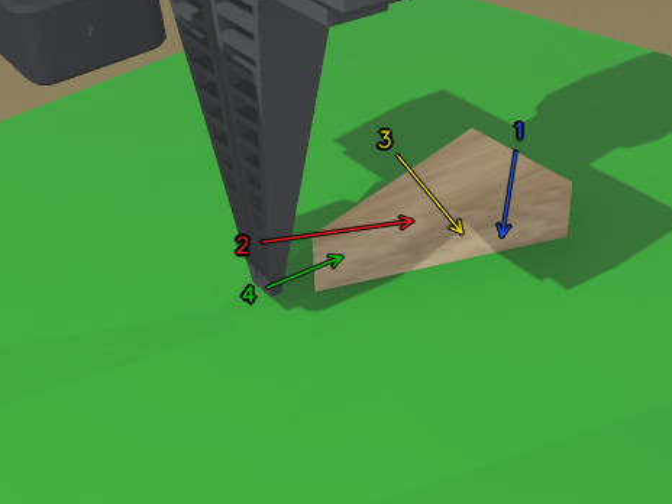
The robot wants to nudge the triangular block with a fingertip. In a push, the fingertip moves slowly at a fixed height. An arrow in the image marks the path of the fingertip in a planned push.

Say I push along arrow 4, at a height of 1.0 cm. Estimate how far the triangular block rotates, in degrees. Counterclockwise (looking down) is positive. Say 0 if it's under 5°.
0
